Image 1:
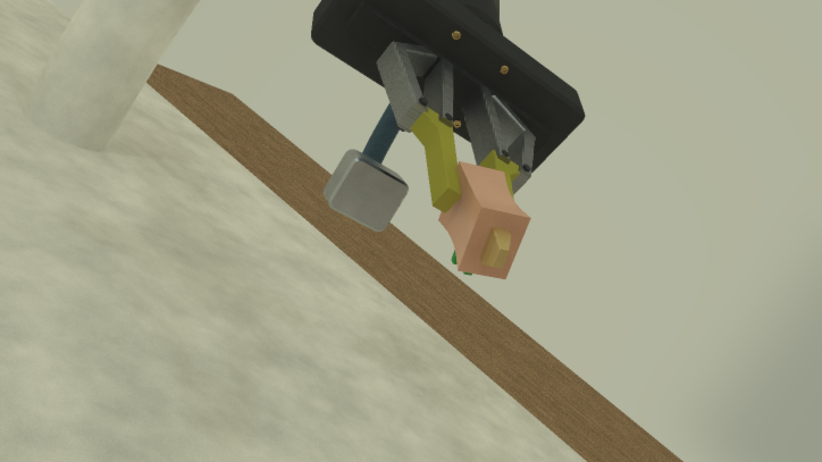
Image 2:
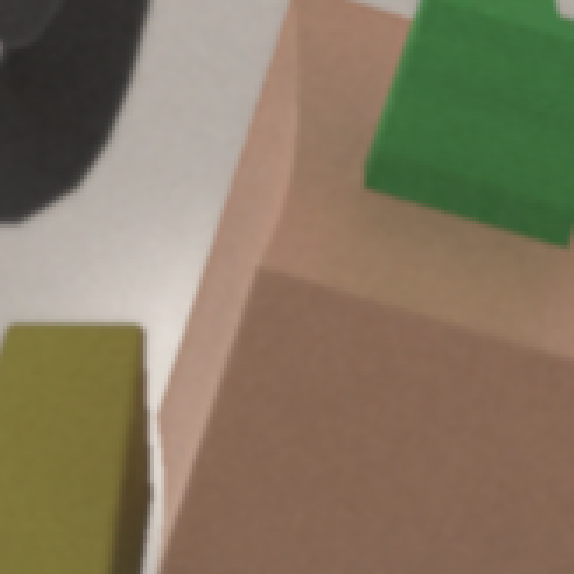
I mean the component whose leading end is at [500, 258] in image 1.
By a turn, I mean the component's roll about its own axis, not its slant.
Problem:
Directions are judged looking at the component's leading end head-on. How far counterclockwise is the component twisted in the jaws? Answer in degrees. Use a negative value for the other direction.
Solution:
18
